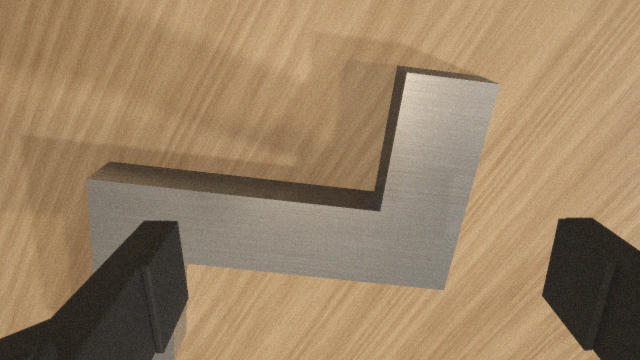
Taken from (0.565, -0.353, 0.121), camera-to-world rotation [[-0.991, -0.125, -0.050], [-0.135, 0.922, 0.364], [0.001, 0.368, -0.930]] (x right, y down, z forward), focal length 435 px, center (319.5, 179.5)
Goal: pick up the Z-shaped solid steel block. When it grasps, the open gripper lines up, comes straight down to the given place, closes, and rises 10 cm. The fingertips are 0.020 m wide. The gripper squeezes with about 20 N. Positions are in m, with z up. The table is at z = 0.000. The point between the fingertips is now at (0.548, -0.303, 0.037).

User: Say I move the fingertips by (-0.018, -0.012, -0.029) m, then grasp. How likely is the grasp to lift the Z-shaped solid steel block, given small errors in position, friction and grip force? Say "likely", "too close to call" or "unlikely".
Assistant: unlikely
